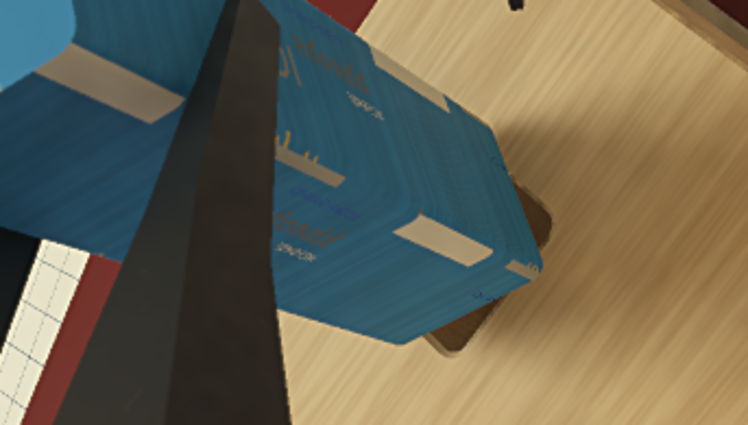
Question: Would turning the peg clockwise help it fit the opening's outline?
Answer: No.
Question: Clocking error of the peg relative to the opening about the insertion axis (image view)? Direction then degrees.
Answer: CW 24.2 deg
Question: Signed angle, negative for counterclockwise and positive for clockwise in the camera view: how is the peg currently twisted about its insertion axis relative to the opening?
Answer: 24.2°
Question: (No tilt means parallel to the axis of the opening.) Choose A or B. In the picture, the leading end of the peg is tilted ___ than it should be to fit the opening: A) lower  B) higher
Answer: A
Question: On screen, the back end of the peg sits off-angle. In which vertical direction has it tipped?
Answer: Up
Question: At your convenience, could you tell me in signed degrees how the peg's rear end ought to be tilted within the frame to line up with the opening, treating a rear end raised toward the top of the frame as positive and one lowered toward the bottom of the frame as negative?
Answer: -11.5°
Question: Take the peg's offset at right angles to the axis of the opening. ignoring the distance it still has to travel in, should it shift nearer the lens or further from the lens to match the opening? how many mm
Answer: further from the lens, 3.2 mm
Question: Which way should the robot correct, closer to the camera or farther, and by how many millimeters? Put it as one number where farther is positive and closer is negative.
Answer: +3.2 mm
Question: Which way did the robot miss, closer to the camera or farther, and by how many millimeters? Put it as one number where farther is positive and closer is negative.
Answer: -3.2 mm
